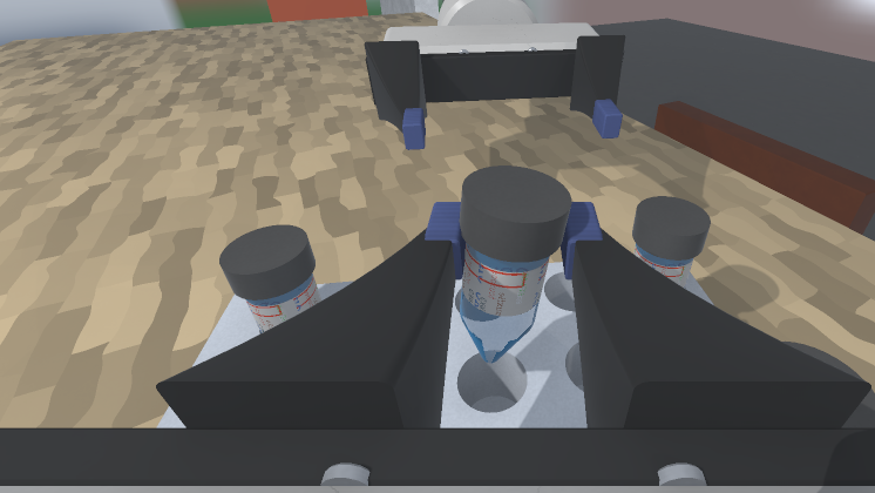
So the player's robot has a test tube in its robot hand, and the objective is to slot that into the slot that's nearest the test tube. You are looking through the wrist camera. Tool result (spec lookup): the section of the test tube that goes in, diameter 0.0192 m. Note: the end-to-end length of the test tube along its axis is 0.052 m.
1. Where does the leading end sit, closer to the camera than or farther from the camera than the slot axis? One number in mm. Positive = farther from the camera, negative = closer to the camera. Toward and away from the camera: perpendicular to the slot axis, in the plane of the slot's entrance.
1.0
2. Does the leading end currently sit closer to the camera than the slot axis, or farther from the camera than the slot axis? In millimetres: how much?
1.0 mm farther
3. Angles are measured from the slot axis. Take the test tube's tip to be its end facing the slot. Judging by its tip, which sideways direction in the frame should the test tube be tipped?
Right
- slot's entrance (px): (492, 379)
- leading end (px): (490, 355)
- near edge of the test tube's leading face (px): (490, 363)
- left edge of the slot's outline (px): (457, 381)
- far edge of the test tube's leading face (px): (490, 348)
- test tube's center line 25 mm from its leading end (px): (501, 288)
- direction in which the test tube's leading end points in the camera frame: [-0.14, 0.84, 0.52]
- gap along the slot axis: 8.9 mm
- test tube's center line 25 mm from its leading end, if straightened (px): (487, 288)
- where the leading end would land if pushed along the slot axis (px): (491, 376)
